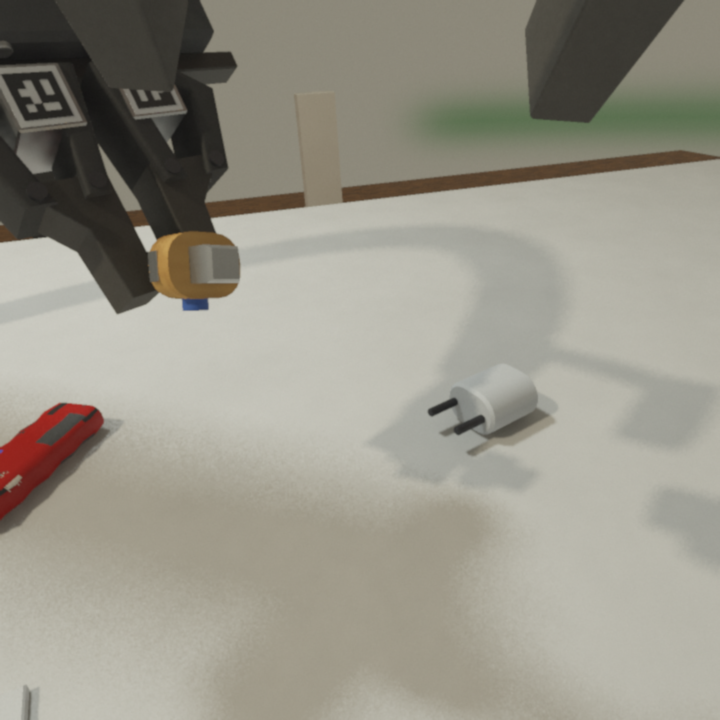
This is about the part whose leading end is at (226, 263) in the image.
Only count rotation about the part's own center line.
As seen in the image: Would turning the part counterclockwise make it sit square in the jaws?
yes
